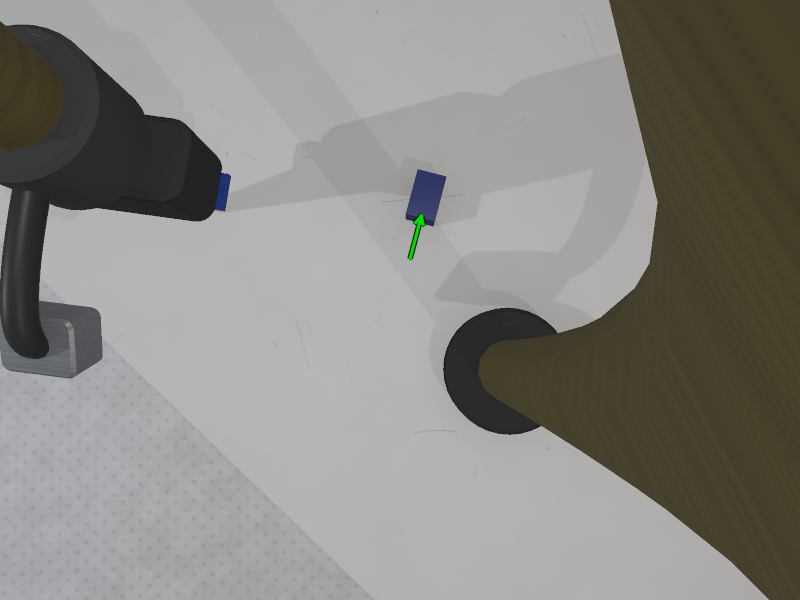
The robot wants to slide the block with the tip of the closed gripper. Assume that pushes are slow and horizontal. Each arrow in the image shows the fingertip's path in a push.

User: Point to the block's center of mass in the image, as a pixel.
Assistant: [425, 198]
